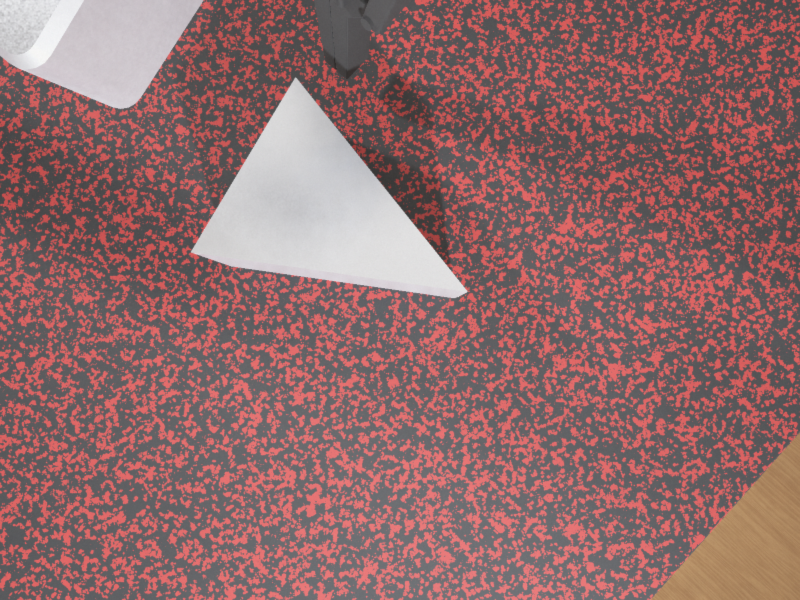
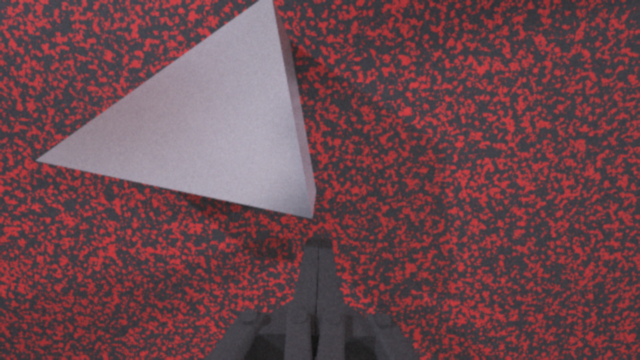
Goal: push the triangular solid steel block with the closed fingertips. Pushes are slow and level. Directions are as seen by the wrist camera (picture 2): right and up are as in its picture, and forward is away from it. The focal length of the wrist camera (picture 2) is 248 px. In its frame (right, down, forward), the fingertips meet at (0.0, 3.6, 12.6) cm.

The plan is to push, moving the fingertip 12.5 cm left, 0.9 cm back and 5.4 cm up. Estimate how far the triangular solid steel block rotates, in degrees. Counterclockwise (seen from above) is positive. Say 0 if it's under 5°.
0

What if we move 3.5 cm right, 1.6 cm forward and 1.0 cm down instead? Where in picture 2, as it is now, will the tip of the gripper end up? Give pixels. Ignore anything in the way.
(380, 260)
